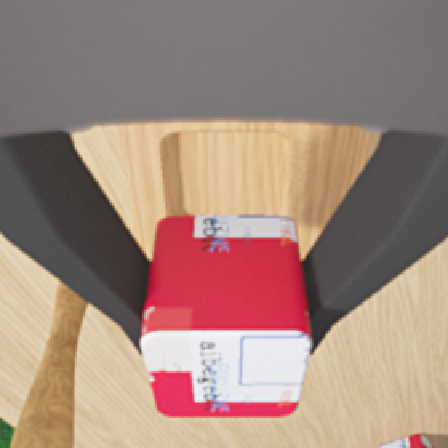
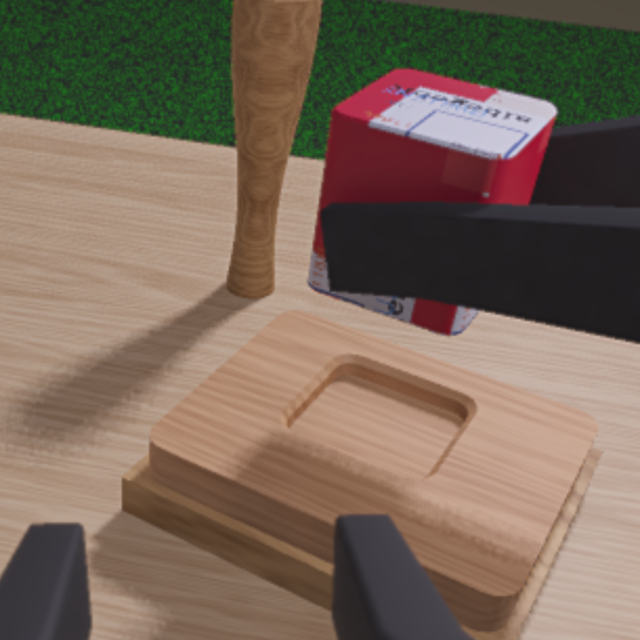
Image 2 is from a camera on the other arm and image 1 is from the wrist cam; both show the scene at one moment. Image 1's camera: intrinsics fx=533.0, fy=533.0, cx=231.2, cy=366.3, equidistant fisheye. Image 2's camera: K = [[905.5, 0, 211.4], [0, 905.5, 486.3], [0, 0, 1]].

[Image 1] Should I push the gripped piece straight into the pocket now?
Yes. It's lined up and straight, so push it straight in.
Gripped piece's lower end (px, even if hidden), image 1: (226, 263)
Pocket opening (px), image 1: (226, 183)
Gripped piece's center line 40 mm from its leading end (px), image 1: (226, 372)
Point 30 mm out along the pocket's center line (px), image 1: (226, 238)
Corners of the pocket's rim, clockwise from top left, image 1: (163, 135), (288, 135), (279, 226), (172, 227)
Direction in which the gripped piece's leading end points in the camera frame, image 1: [-0.01, -0.83, 0.56]
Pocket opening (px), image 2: (380, 411)
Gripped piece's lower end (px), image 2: (408, 280)
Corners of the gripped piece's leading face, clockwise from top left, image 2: (304, 288), (369, 231), (506, 274), (454, 340)
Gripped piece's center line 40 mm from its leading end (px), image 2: (444, 120)
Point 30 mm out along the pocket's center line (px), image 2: (401, 319)
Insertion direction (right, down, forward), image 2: [-0.06, 0.74, 0.67]
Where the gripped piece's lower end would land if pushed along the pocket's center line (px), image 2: (378, 411)
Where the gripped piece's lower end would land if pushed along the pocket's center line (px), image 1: (226, 184)
